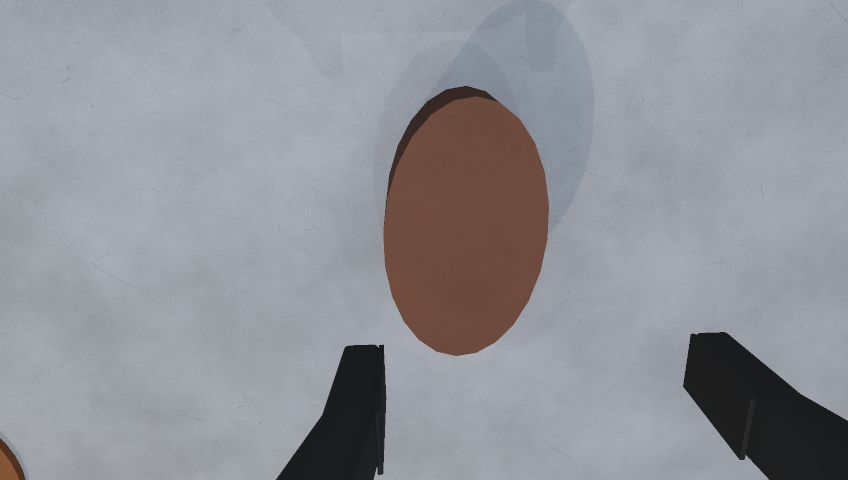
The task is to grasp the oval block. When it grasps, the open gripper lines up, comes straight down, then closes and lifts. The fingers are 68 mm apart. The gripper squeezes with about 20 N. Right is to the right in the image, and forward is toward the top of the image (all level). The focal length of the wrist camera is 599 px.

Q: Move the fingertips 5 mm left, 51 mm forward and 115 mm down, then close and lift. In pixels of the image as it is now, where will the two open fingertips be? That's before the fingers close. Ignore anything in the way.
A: [375, 86] and [555, 82]

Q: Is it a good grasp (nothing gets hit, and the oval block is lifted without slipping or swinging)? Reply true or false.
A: false
